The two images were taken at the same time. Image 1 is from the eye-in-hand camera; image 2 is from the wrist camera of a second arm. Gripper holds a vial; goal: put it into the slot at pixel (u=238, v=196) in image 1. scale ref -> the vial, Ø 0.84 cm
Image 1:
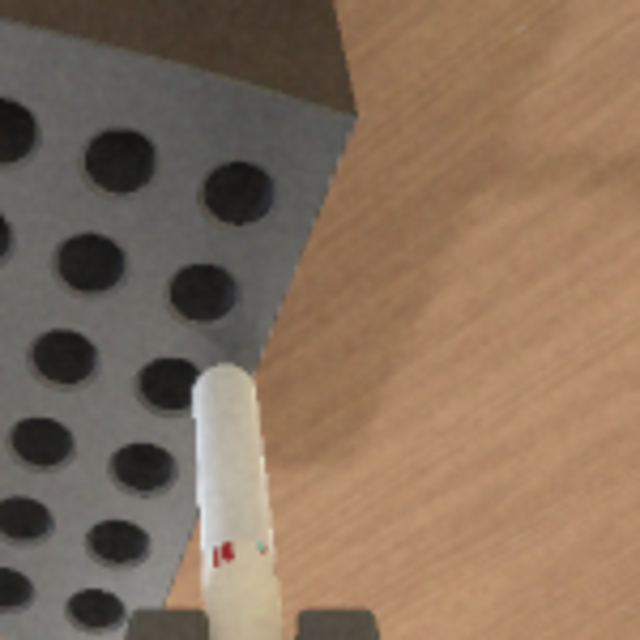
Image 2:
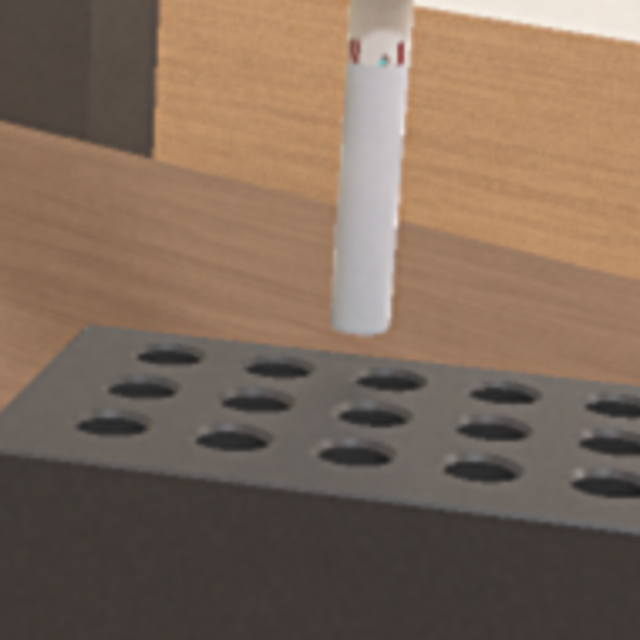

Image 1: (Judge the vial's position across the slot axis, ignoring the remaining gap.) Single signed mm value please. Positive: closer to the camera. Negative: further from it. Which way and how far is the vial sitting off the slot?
-26.5
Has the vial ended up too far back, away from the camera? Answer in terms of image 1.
Yes
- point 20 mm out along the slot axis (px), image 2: (175, 214)
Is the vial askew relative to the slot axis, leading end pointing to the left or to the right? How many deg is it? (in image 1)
left, 4°
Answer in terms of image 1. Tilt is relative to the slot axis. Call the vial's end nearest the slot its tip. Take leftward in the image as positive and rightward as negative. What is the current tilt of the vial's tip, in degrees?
4°
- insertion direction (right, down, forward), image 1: [0.00, -0.71, 0.70]
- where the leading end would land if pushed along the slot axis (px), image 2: (356, 362)
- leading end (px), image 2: (359, 328)
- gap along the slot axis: 4.9 mm
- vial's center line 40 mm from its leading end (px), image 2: (379, 35)
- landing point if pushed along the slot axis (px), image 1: (225, 367)
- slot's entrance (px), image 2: (169, 354)
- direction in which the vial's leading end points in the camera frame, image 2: [-0.04, 0.94, 0.34]
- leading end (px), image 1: (224, 387)
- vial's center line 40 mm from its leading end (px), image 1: (241, 589)
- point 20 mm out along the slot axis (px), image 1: (237, 271)
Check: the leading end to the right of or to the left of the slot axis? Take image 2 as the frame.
right
